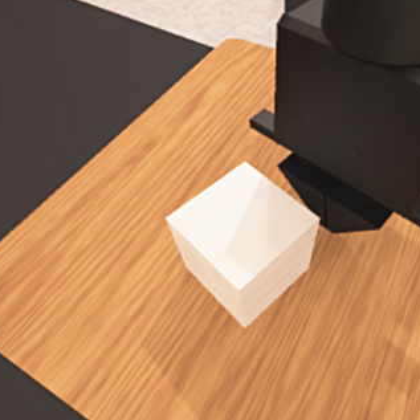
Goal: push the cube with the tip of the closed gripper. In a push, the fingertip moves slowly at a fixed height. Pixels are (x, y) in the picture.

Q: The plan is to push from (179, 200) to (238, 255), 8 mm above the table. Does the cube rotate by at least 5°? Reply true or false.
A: false
